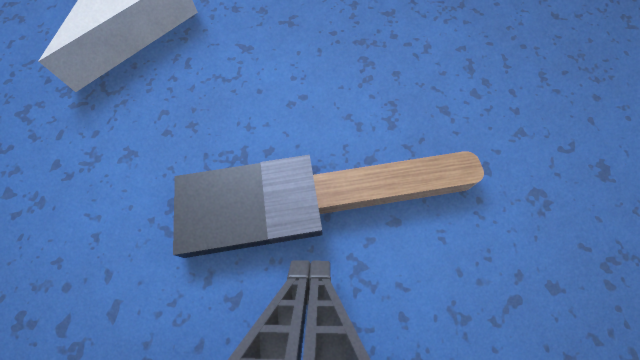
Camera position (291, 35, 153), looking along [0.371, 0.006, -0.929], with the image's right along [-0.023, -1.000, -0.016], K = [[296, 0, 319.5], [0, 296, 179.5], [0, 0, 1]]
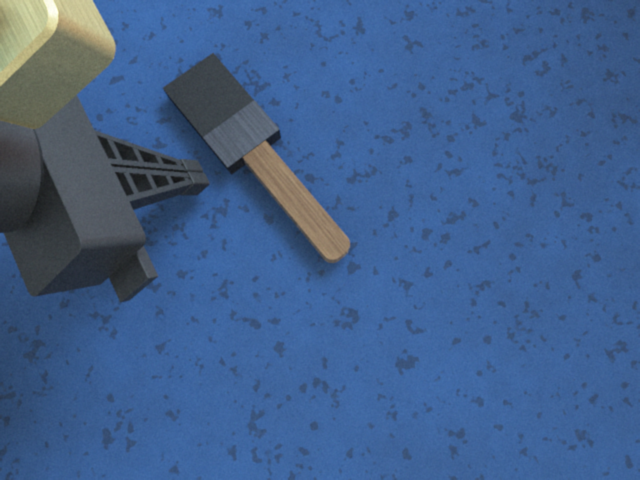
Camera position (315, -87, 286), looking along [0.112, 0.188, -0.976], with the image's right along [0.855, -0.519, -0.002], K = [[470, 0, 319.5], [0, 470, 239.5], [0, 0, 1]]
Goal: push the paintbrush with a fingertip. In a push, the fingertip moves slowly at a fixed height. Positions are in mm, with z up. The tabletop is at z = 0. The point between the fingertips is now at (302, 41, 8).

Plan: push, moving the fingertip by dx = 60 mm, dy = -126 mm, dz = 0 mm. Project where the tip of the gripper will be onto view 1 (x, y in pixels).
(541, 151)

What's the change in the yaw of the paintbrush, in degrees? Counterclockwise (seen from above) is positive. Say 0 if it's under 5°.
0
